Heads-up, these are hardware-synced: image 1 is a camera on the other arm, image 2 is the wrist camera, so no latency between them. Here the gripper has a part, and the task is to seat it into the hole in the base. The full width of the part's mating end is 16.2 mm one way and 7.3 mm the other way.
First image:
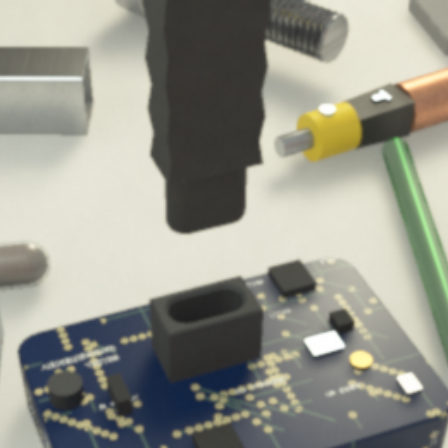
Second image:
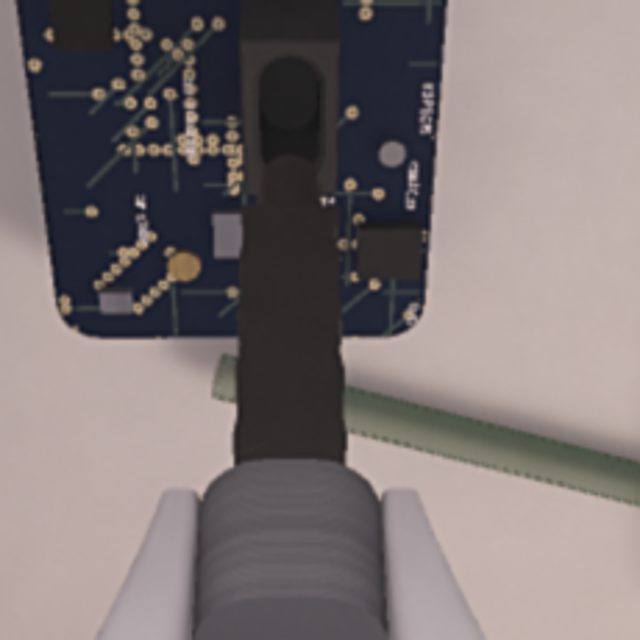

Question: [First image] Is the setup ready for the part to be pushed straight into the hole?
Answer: Yes. It's lined up and straight, so slide it straight in.
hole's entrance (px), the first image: [206, 303]
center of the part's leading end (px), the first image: [206, 218]
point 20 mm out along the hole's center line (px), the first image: [206, 226]
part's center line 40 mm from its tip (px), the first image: [206, 22]
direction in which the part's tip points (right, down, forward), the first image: [0.02, 0.67, 0.74]
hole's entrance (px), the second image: [289, 121]
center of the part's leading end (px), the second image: [289, 214]
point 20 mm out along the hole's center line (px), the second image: [289, 205]
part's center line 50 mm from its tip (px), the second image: [290, 492]
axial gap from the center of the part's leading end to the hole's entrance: 22 mm
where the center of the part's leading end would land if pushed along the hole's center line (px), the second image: [289, 121]
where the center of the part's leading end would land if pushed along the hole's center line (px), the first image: [206, 303]
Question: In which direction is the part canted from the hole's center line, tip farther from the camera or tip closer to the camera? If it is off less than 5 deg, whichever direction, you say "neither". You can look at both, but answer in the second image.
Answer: neither
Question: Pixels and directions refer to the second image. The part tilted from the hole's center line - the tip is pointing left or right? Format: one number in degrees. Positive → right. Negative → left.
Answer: 0
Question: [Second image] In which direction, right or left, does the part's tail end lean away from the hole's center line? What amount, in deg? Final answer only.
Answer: 0 deg
